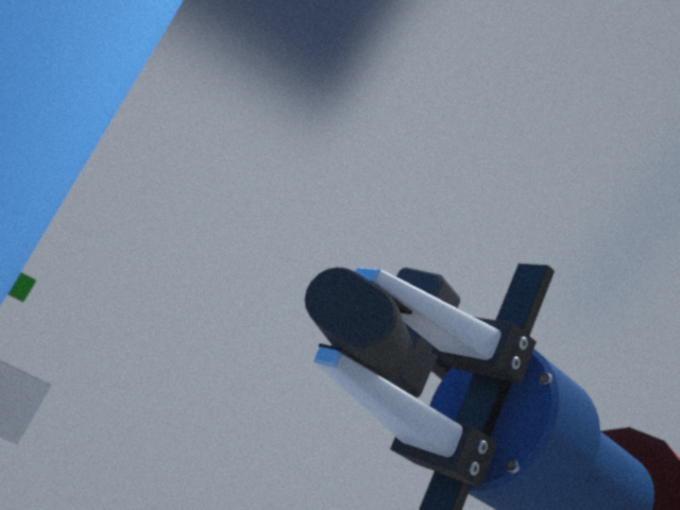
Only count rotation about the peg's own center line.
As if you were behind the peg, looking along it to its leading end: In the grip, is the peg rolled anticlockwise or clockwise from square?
anticlockwise

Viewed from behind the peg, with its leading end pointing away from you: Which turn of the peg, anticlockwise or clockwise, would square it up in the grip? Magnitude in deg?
12 degrees clockwise

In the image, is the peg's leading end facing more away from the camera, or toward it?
toward

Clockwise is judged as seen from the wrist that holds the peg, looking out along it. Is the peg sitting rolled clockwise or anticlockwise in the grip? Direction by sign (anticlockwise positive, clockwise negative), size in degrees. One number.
12

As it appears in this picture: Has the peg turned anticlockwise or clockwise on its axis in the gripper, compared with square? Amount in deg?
12 degrees clockwise
